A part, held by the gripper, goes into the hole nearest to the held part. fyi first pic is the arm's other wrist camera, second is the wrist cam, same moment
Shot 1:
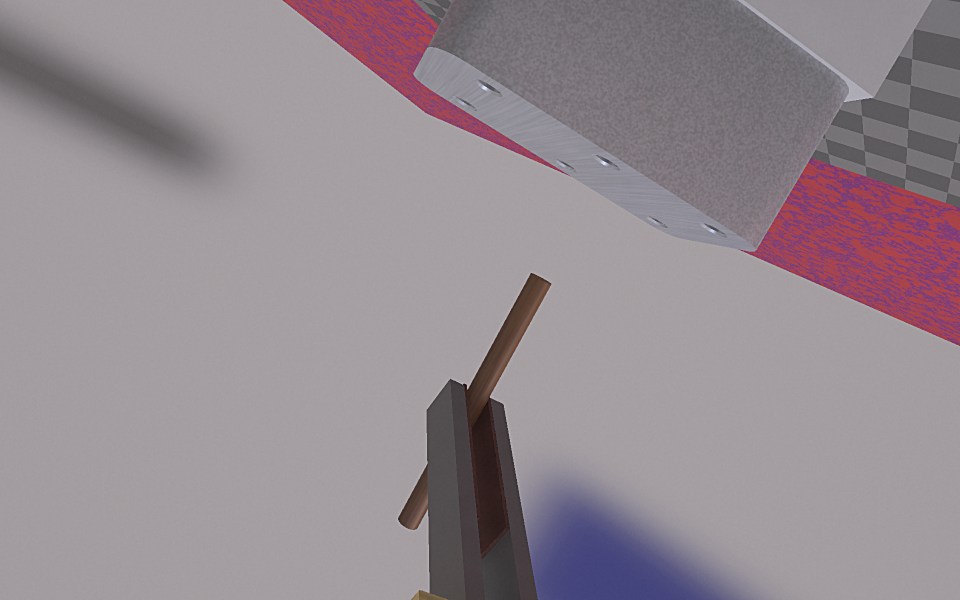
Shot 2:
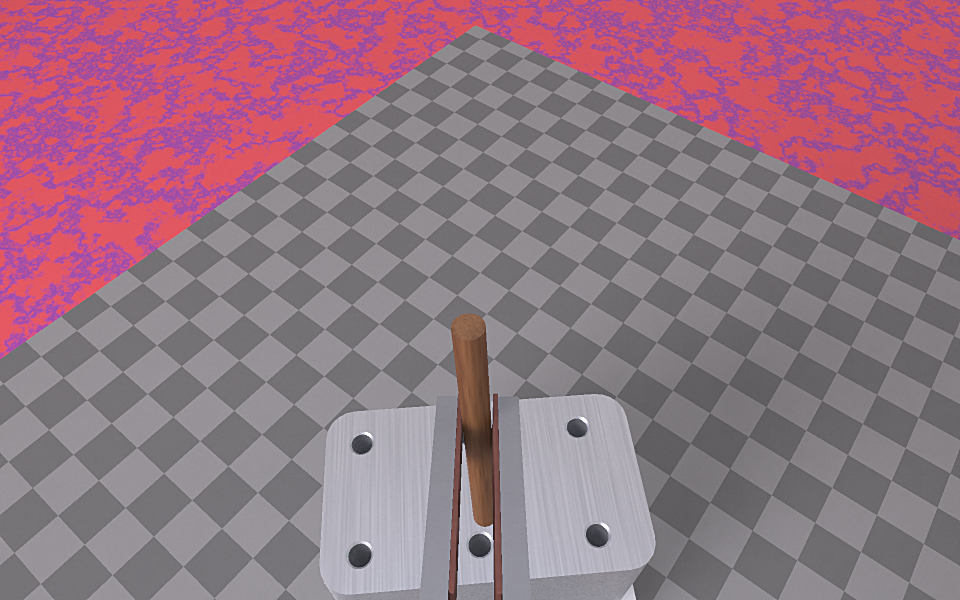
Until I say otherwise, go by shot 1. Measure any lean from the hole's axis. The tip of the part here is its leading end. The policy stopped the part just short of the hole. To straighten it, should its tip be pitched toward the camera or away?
Its tip should be pitched away from the camera.
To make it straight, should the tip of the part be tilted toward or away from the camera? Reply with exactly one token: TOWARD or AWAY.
AWAY
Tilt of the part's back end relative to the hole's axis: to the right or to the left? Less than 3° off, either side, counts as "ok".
ok
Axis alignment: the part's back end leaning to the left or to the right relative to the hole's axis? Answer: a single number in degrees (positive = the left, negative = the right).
-1
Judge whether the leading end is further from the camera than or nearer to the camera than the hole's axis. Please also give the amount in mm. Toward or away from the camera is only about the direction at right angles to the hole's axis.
3 mm nearer
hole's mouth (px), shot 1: (606, 162)
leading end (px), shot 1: (541, 278)
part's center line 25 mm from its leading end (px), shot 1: (489, 373)
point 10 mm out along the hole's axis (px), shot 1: (584, 201)
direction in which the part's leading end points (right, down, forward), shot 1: [0.46, -0.87, -0.16]
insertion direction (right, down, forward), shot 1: [0.49, -0.87, -0.07]
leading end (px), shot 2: (485, 515)
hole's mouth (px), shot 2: (479, 544)
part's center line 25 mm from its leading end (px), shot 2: (480, 461)
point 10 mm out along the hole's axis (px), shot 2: (480, 532)
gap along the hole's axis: 30 mm
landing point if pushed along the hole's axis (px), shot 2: (483, 555)
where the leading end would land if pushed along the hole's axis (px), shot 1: (608, 160)
